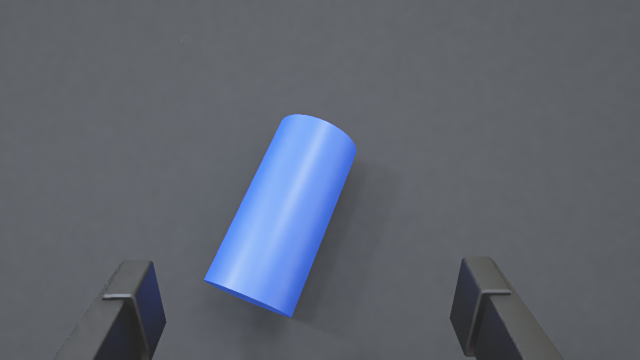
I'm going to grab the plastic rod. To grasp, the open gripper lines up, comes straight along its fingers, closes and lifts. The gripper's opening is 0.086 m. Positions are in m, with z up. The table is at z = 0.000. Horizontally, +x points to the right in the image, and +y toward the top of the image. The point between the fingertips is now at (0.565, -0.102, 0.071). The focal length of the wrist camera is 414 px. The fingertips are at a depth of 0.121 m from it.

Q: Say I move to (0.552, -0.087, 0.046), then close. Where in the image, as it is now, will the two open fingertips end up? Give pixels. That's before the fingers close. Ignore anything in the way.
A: (153, 259) and (393, 256)

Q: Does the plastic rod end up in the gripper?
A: No.
